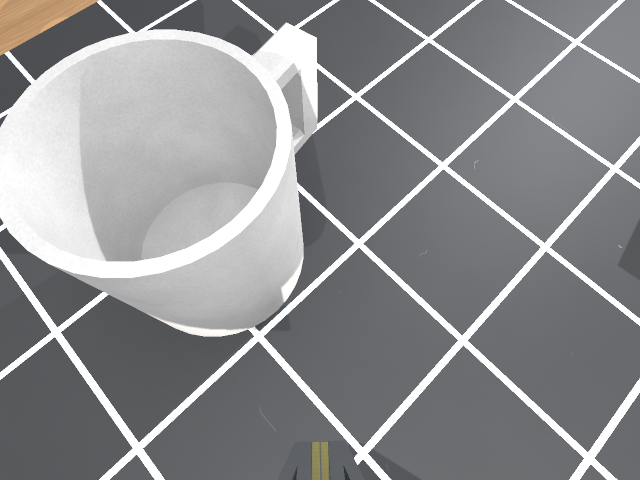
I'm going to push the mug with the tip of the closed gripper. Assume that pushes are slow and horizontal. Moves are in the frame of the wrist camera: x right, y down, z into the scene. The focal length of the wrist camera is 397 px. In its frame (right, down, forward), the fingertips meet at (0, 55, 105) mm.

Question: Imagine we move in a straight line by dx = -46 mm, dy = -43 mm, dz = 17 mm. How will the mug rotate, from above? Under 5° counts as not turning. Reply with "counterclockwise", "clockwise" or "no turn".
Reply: clockwise

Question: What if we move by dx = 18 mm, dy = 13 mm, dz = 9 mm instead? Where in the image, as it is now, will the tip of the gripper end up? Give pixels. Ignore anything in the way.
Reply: (381, 476)

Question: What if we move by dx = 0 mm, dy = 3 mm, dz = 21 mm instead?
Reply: (320, 422)

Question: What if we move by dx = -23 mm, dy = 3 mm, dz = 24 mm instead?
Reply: (250, 418)

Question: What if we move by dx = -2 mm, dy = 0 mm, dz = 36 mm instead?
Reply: (315, 395)

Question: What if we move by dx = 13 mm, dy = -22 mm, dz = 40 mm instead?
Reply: (354, 331)

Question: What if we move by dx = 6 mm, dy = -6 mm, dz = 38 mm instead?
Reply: (336, 377)
